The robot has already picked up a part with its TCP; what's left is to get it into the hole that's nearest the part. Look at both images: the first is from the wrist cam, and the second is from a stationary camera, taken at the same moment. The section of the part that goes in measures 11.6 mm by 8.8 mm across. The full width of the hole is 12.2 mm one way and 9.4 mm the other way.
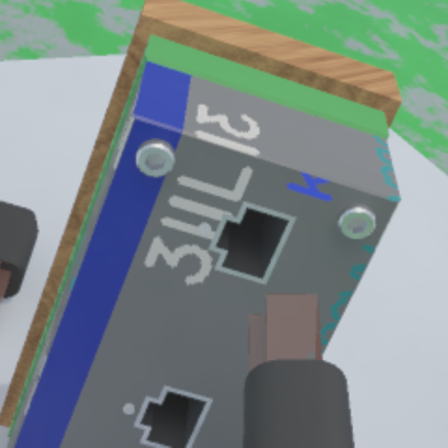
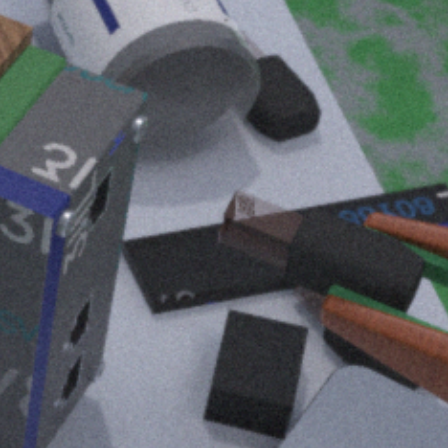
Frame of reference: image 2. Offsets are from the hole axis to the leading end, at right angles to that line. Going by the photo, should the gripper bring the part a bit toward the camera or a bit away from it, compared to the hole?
A bit away from the camera, 4 mm.

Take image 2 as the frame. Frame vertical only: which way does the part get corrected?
Toward the bottom

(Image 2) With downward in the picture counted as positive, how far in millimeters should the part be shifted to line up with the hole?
+7 mm

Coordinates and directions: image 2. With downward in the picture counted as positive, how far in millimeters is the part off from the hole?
-7 mm
